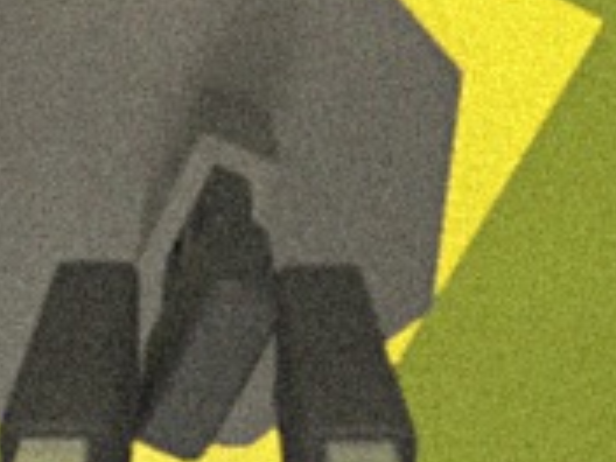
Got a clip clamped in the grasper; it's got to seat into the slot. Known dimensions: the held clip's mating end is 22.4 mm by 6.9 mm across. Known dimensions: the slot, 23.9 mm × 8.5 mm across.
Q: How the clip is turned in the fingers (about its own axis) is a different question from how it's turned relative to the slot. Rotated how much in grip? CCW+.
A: -25°
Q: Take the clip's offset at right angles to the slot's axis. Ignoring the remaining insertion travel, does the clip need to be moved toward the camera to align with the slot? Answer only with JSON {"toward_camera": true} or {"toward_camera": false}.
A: {"toward_camera": false}
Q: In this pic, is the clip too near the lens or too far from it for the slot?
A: Too near
